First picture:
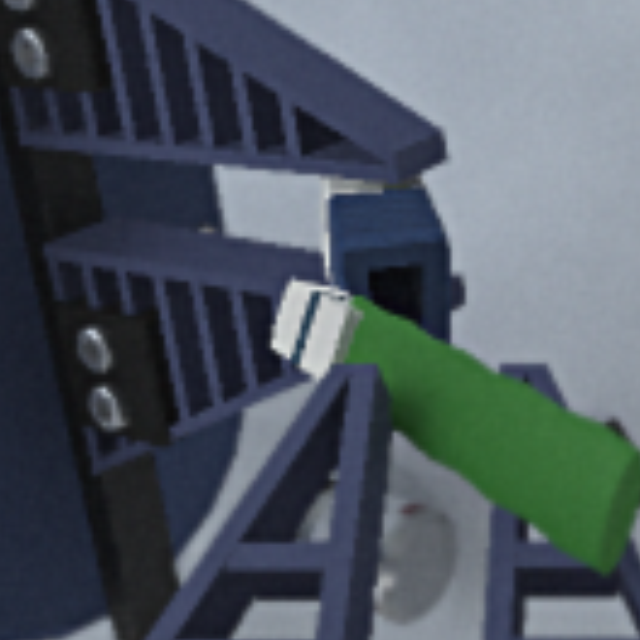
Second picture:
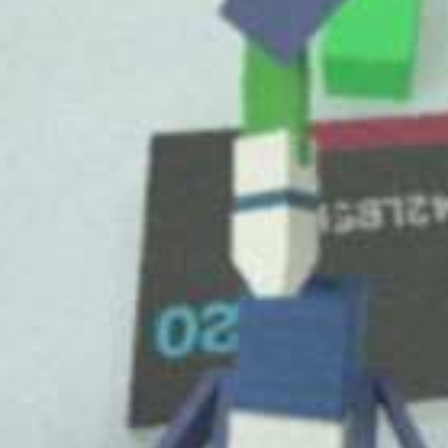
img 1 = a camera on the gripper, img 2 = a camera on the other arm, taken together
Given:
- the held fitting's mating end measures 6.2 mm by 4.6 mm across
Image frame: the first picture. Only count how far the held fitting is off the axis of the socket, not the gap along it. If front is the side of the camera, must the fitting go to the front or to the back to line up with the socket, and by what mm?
To the back, 2 mm.
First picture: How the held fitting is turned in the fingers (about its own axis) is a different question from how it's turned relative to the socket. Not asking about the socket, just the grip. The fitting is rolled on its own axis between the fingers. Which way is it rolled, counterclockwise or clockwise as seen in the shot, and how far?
Clockwise, 22°
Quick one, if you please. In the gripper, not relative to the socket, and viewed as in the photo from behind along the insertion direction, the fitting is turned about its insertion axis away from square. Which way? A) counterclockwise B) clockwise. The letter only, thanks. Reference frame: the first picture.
B
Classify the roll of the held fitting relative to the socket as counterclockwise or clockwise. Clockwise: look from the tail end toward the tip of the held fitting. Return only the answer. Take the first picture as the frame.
Clockwise
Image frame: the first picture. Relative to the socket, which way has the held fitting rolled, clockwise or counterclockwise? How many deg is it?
Clockwise, 24°
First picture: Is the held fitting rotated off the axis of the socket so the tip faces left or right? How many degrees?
Left, 20°
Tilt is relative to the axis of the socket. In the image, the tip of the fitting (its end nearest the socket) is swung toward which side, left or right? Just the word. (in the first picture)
left
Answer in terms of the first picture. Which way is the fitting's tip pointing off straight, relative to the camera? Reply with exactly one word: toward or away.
away
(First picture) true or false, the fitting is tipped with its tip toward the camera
false
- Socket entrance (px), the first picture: (397, 298)
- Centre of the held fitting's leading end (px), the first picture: (290, 308)
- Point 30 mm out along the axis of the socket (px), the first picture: (453, 474)
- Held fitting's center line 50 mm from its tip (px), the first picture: (603, 500)
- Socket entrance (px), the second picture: (307, 281)
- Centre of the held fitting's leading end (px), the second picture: (276, 295)
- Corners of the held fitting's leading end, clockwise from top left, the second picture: (257, 296), (280, 293), (294, 295), (271, 297)
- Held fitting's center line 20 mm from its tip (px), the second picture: (275, 91)
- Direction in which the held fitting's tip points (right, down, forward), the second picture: [0.04, 0.98, -0.18]
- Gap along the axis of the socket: 1 mm
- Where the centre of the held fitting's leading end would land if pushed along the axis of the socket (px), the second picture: (275, 303)
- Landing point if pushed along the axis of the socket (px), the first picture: (290, 305)
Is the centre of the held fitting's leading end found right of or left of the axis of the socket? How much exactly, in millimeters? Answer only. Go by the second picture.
Left, 3 mm
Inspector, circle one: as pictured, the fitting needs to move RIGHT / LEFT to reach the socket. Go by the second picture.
Right
